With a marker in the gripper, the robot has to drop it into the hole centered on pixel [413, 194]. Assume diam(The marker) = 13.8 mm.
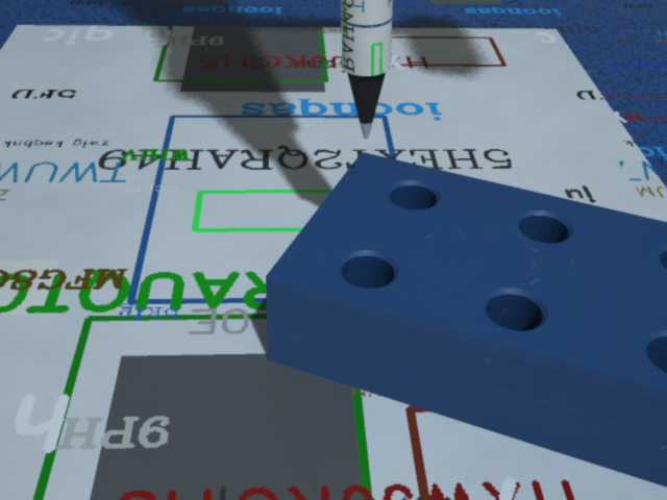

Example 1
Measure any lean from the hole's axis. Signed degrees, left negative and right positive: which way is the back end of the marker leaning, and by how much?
-3°
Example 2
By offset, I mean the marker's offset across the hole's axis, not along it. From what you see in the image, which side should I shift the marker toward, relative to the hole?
The right
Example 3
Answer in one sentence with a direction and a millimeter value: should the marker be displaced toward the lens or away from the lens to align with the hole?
It should be displaced 5 mm toward the lens.
